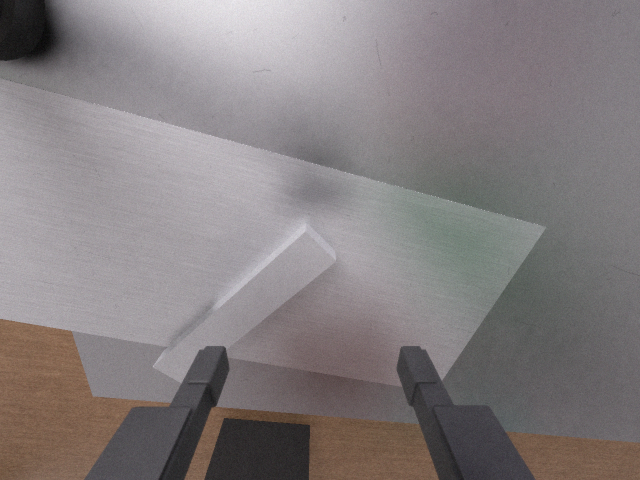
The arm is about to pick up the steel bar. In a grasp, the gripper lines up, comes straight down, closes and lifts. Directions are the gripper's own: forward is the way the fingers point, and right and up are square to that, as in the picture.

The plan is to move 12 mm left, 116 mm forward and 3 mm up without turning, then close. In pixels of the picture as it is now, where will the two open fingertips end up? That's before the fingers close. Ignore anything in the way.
[257, 244] and [345, 244]

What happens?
It slips out as the fingers close.
